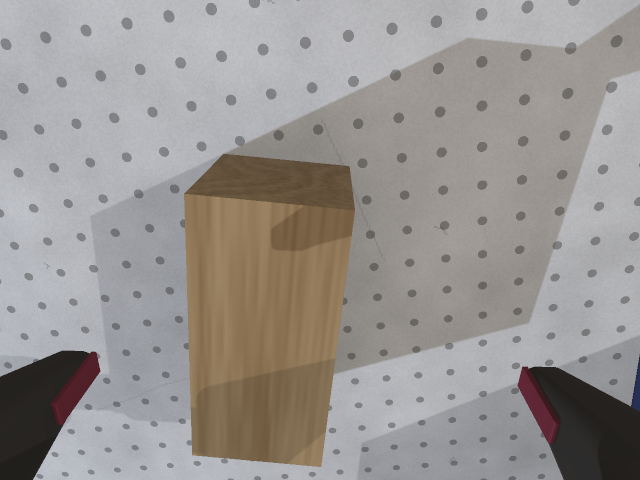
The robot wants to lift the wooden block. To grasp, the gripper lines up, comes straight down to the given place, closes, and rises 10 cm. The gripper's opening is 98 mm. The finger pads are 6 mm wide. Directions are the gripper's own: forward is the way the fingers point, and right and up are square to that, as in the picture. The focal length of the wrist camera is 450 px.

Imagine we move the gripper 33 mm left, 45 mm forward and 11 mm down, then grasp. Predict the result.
It's held firmly, and lifts cleanly.

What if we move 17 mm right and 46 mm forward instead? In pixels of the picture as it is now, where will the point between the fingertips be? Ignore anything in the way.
(368, 276)

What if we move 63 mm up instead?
(310, 83)

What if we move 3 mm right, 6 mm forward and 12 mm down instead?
(320, 390)

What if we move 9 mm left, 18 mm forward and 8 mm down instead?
(279, 346)
